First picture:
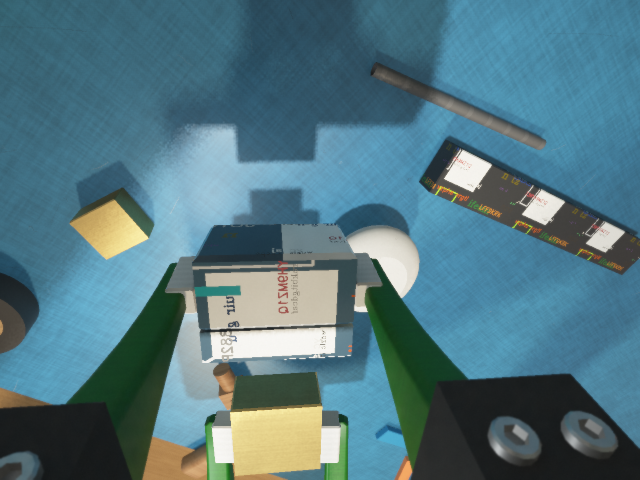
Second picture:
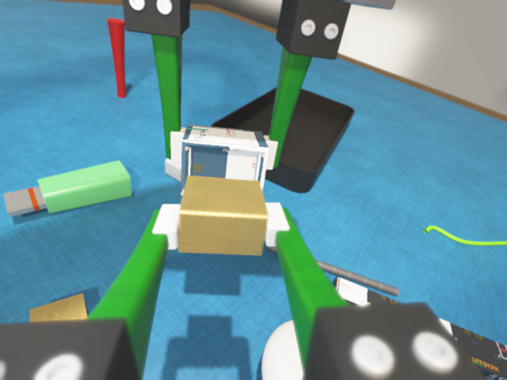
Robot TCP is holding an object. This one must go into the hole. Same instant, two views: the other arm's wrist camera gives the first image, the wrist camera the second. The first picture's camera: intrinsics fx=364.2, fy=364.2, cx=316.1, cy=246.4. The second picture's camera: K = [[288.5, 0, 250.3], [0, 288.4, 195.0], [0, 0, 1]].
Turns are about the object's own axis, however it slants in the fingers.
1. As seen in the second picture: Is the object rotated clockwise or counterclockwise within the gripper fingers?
clockwise
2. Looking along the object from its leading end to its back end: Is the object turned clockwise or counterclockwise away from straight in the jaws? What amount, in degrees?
counterclockwise, 5°
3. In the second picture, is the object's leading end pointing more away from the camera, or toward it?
away
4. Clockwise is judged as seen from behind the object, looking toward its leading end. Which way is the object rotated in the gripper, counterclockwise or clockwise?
clockwise
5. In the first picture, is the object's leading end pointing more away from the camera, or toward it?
toward
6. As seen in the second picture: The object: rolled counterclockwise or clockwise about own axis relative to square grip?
clockwise
